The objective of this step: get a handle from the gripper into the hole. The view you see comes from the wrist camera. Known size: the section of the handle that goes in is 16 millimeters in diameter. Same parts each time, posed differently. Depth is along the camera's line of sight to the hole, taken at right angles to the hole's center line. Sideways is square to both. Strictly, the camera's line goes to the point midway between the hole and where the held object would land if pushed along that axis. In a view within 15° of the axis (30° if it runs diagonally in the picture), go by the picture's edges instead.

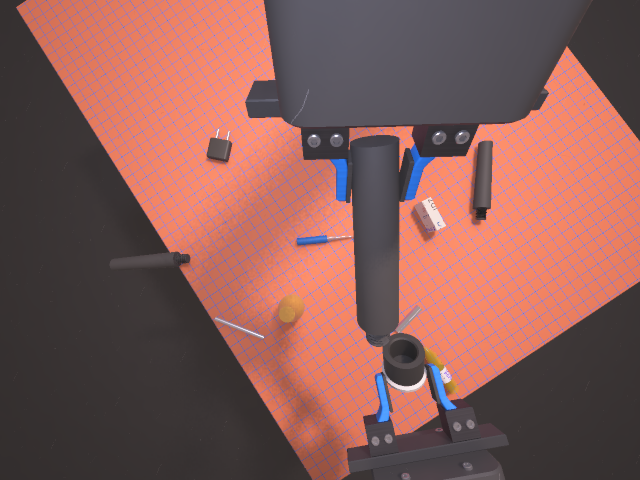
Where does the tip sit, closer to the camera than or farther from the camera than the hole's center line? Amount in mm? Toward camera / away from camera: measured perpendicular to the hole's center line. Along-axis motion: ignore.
6 mm farther
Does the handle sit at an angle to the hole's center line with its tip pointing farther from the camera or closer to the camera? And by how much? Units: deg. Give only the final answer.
1 degree closer
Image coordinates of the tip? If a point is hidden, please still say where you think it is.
(377, 337)
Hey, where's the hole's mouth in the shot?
(403, 349)
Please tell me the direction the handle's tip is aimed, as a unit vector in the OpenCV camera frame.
[0.12, 0.84, 0.52]

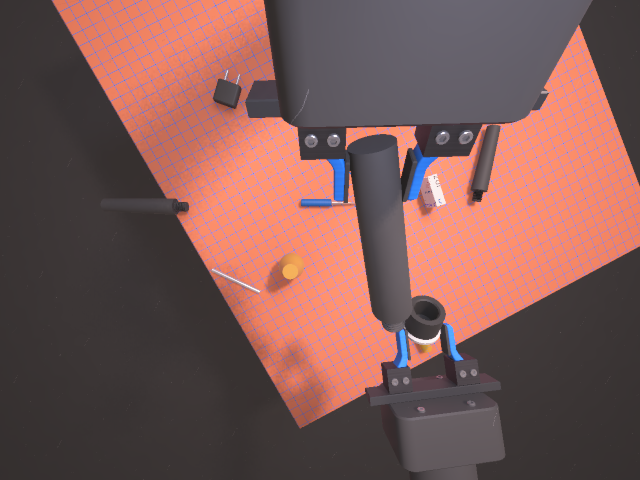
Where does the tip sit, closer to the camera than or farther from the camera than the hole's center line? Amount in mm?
23 mm closer
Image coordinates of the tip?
(393, 323)
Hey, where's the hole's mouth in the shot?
(426, 309)
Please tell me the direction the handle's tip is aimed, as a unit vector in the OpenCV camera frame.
[0.23, 0.77, 0.59]

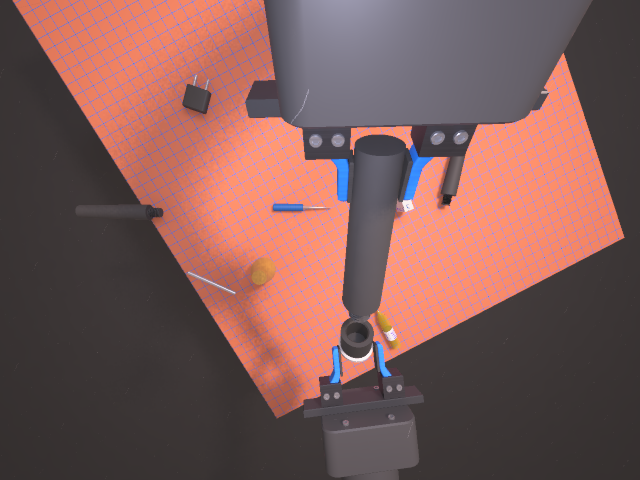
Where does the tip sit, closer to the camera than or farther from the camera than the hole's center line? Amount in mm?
0 mm
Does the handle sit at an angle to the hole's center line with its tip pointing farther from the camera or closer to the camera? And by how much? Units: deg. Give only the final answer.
0 degrees
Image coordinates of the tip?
(359, 313)
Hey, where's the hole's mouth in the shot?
(357, 331)
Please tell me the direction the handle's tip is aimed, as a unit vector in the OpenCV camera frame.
[0.03, 0.73, 0.68]

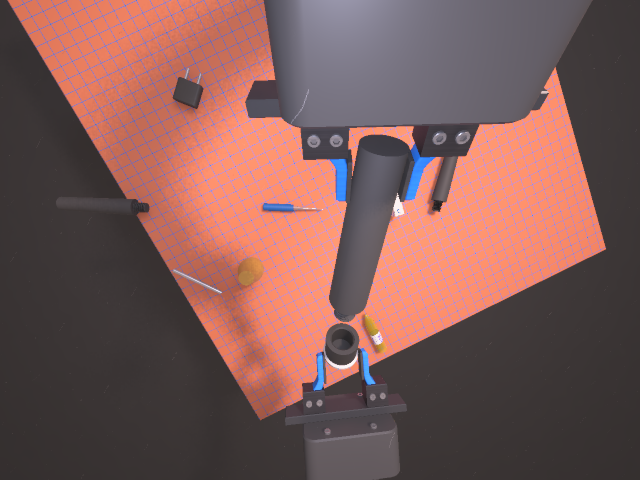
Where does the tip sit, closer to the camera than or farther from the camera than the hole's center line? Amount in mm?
6 mm farther
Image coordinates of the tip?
(344, 312)
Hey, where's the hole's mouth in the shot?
(342, 338)
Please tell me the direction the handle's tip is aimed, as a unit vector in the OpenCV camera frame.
[-0.07, 0.72, 0.69]

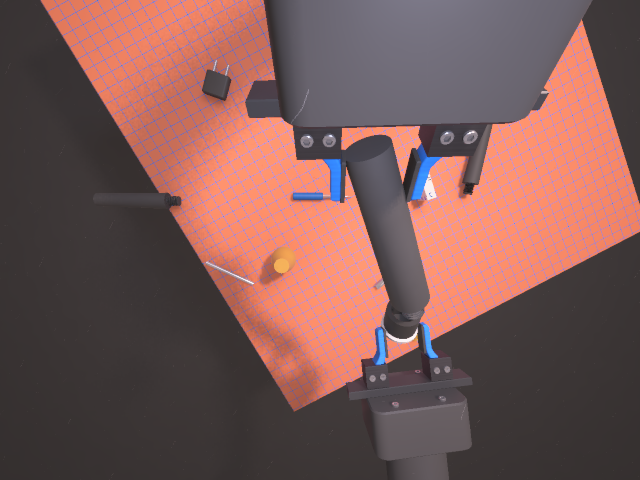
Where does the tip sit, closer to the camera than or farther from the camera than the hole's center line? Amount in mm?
7 mm closer
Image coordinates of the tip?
(413, 310)
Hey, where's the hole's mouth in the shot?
(403, 310)
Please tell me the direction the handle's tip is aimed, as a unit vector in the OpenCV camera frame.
[0.36, 0.69, 0.62]

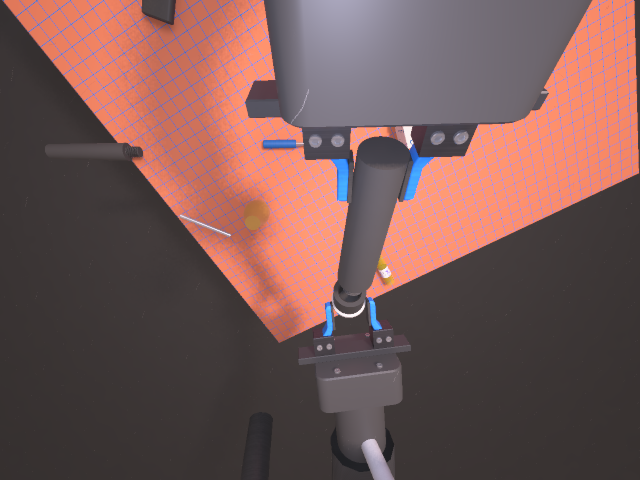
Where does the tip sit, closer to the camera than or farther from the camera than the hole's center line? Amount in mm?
2 mm farther
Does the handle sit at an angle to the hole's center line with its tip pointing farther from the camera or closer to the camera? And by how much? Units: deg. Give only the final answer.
3 degrees closer
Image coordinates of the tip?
(352, 286)
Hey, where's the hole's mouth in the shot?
(349, 290)
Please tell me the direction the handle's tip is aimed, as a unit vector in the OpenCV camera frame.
[0.00, 0.56, 0.83]
